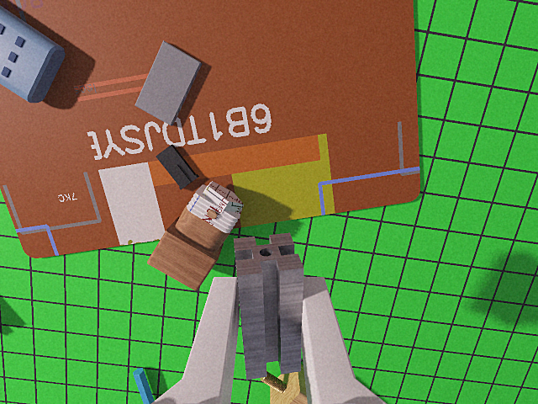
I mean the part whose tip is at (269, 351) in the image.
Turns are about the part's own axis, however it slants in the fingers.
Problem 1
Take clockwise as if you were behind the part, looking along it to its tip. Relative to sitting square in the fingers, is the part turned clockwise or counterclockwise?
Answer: counterclockwise
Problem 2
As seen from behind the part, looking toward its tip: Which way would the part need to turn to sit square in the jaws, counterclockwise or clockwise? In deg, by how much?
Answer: 9° clockwise
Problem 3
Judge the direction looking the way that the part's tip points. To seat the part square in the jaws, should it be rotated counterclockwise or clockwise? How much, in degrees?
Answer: 9° clockwise
